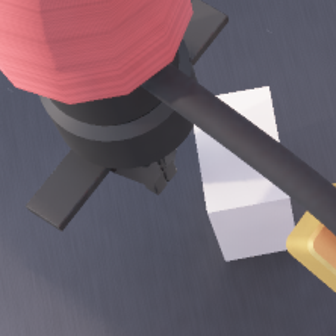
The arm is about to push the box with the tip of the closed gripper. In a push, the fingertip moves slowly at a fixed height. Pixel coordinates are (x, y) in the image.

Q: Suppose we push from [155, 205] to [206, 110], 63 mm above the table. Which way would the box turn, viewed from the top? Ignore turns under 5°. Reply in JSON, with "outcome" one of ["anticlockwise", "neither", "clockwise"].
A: {"outcome": "clockwise"}
